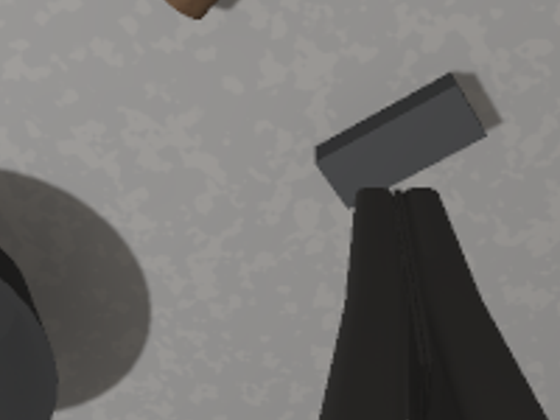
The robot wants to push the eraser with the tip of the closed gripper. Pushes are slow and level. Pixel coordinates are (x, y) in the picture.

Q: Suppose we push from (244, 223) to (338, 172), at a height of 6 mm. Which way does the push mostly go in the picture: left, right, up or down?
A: right

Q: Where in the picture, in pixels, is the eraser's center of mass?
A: (398, 141)

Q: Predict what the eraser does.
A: It slides along with almost no turn.
